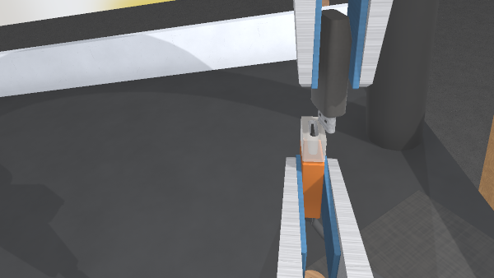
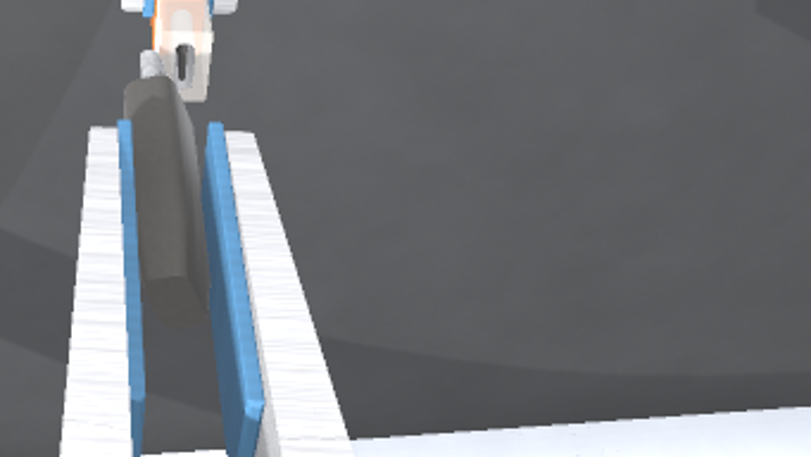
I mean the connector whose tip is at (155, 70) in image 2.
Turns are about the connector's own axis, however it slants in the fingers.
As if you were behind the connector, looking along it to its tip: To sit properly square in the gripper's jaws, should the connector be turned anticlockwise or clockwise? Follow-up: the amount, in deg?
clockwise, 20°
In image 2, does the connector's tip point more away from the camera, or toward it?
away
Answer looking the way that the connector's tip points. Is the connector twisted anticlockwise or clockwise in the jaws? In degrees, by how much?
anticlockwise, 20°
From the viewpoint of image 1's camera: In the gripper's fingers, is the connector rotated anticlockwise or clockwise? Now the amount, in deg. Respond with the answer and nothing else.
anticlockwise, 20°
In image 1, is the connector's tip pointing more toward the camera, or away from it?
away
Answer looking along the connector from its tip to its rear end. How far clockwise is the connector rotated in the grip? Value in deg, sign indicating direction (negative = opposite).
20
